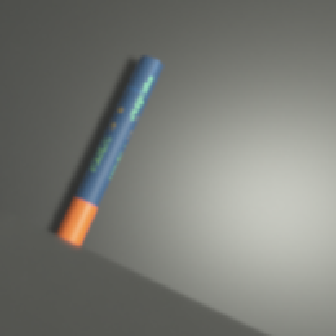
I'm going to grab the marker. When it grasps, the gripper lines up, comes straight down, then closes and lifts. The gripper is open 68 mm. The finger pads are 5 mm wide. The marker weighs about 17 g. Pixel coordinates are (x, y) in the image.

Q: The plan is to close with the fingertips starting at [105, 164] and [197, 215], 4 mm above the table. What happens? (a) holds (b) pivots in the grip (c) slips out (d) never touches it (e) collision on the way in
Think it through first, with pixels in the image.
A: Way in: a finger hits the marker at [107, 158].
Answer: e
